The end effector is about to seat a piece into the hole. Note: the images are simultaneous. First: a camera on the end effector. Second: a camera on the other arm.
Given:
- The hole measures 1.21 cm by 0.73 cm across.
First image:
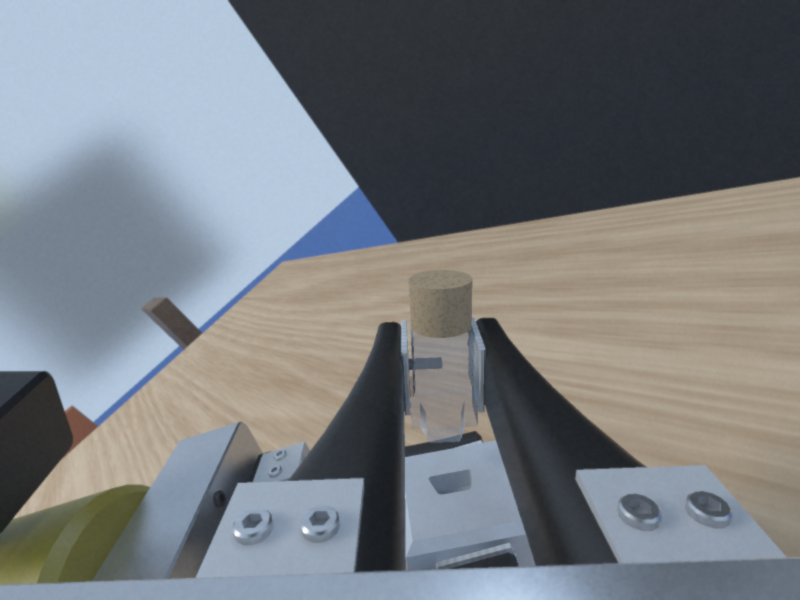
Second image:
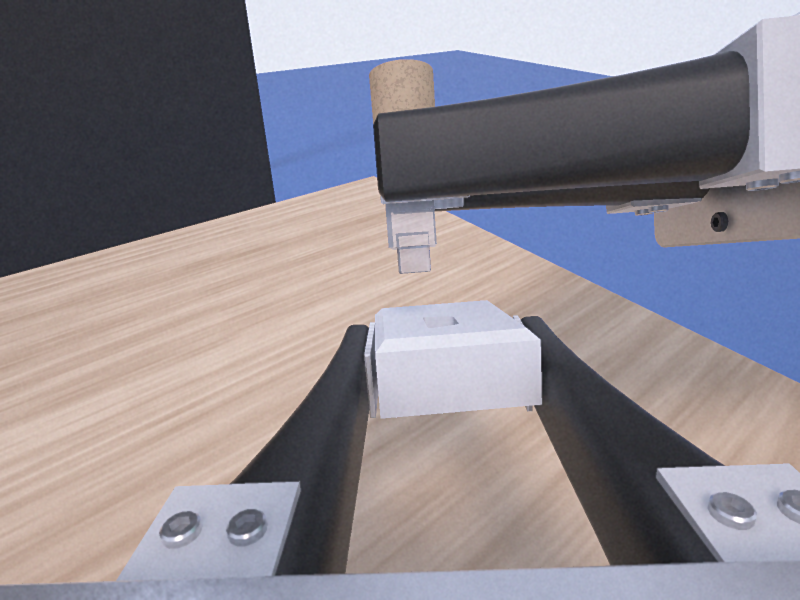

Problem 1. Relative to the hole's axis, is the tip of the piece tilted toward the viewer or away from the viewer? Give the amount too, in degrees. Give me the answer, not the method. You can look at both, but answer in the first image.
1° toward

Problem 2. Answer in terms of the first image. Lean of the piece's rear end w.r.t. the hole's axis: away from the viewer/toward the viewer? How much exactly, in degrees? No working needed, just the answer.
1° away

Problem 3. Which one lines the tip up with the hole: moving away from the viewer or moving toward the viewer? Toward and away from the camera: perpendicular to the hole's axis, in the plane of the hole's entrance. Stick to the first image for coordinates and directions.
Toward

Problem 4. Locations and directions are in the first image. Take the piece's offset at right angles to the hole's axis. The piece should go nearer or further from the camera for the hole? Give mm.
Nearer, 5.1 mm.

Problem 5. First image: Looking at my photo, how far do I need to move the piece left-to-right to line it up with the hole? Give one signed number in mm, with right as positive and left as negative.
+0.6 mm

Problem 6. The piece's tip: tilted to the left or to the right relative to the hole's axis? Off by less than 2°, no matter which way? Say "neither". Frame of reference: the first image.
Left

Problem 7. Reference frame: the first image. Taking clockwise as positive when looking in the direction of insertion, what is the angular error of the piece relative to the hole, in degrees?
6°

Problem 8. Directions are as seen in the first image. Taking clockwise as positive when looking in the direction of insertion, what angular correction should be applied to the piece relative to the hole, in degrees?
-6°
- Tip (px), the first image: (443, 434)
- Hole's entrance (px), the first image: (452, 482)
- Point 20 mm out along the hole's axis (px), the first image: (443, 419)
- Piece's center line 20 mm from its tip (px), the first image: (442, 367)
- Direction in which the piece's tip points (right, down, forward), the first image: [0.05, 0.93, 0.35]
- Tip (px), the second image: (415, 272)
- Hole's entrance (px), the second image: (440, 321)
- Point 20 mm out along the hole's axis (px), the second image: (435, 234)
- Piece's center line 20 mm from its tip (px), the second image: (408, 182)
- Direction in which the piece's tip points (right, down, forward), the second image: [0.08, 0.99, 0.07]
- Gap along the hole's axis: 11.8 mm
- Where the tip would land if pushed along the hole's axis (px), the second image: (418, 323)
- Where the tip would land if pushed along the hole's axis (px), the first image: (448, 469)
